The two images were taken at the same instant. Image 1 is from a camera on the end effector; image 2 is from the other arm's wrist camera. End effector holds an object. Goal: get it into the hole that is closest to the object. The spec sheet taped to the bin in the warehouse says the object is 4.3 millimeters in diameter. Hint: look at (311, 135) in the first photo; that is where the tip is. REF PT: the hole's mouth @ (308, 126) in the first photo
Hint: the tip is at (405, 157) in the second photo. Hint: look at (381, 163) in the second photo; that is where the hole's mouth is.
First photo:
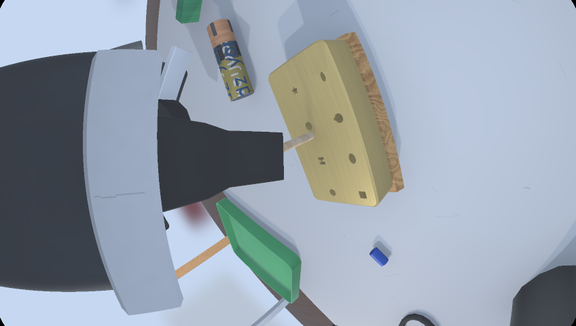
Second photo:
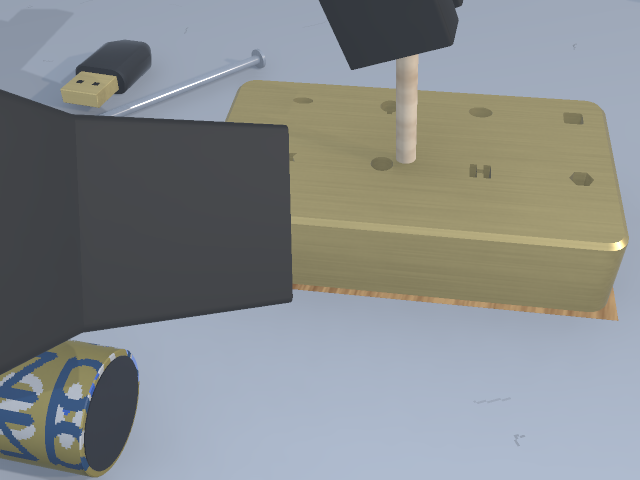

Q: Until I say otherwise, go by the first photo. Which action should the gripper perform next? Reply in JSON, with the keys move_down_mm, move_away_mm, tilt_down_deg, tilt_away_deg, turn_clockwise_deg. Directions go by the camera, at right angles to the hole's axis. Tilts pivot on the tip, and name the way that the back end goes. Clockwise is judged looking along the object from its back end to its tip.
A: {"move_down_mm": -5.0, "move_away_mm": 0.0, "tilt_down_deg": 2, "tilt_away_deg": 3, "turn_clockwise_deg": 0}
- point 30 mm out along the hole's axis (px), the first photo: (265, 146)
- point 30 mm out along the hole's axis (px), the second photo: (387, 38)
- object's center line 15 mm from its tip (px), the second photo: (406, 96)
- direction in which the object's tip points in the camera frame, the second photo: [0.06, 0.75, 0.66]
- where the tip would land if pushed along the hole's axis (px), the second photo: (405, 163)
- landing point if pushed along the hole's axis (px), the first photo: (312, 134)
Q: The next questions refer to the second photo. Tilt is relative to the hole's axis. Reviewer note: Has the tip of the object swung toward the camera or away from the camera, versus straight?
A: The tip has swung 2.3° toward the camera.
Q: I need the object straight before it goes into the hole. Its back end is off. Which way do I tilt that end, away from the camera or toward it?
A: Toward the camera.
